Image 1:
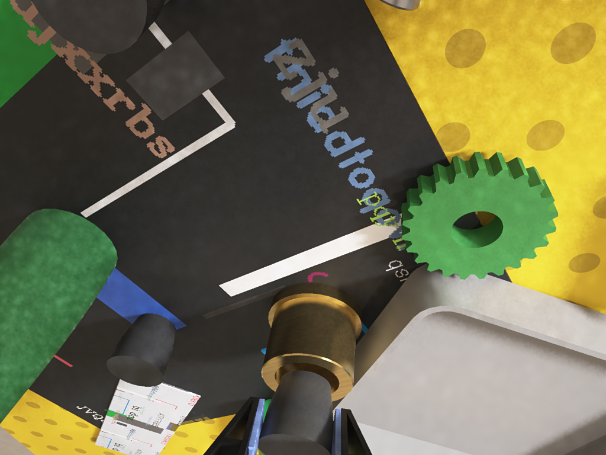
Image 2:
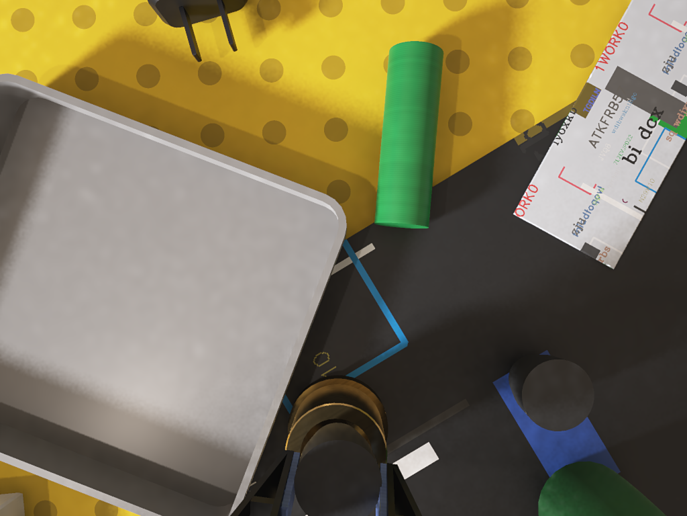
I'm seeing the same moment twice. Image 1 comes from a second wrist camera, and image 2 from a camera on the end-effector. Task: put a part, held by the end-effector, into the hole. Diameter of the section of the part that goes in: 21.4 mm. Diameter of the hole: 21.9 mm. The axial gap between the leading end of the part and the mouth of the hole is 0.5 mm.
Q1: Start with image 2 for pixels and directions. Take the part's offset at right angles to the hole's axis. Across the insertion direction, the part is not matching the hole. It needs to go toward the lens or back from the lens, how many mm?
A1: Back from the lens, 1 mm.
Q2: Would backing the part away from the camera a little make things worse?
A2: No
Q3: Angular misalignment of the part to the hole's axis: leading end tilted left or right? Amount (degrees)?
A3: Left, 2 deg
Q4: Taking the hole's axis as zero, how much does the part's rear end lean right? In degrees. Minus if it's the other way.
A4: 2
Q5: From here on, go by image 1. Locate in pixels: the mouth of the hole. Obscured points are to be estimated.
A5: [306, 380]
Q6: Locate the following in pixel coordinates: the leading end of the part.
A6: [305, 384]
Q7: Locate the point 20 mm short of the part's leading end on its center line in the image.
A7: [295, 444]
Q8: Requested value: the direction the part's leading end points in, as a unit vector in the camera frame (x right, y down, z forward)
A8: [0.17, -0.66, 0.73]
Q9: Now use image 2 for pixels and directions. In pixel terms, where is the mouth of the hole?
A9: [336, 454]
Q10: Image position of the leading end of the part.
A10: [337, 450]
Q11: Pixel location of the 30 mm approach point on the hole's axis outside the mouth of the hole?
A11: [332, 503]
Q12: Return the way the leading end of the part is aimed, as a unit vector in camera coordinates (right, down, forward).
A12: [-0.03, -0.01, 1.00]
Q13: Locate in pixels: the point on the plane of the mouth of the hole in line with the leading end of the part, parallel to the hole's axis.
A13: [337, 449]
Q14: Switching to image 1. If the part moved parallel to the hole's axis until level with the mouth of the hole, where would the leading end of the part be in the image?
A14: [306, 382]
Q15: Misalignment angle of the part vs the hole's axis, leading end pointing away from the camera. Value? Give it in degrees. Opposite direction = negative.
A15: 0
